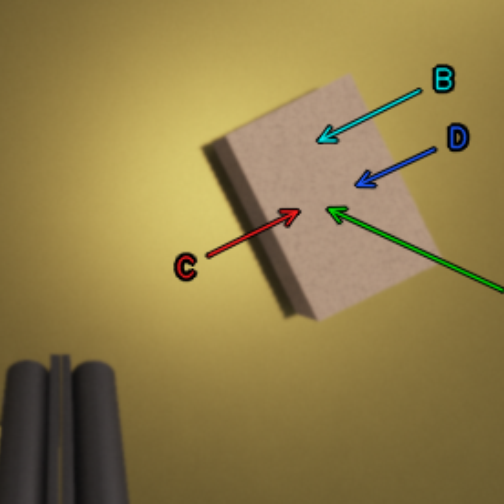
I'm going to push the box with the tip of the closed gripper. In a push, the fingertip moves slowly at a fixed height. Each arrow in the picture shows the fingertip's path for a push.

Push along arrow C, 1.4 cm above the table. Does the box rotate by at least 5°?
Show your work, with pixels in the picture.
The push goes from (208, 255) to (296, 211).
In the picture, it goes mostly right.
The center of mass is at (322, 199).
The push's line passes through the center of mass.
Pushing right, through the center of mass, slides it with almost no turn.
Answer: No.
